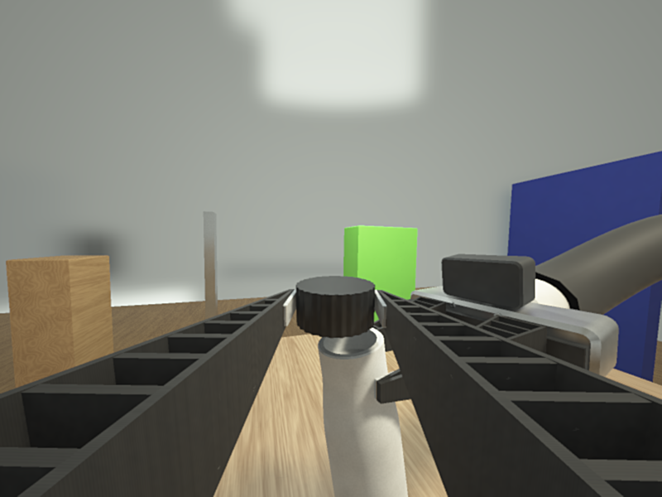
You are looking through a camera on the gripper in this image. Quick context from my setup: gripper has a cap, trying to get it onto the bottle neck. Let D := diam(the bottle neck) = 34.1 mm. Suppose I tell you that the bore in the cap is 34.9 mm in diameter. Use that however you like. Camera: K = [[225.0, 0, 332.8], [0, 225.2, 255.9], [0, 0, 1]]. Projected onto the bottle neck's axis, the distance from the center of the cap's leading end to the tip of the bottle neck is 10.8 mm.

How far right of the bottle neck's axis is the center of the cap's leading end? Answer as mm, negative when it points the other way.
-6.1
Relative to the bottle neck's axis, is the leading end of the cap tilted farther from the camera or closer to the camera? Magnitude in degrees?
0°
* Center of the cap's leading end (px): x=335, y=319
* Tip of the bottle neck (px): x=349, y=339
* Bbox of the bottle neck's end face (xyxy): [318, 325, 381, 357]
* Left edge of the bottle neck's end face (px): x=318, y=343
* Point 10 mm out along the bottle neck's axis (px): x=347, y=320
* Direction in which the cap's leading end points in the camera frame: [0.00, 0.99, 0.12]
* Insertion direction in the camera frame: [0.14, 0.98, 0.11]
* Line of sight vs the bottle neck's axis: 63°
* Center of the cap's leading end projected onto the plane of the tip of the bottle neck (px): x=338, y=339
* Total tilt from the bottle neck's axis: 8°
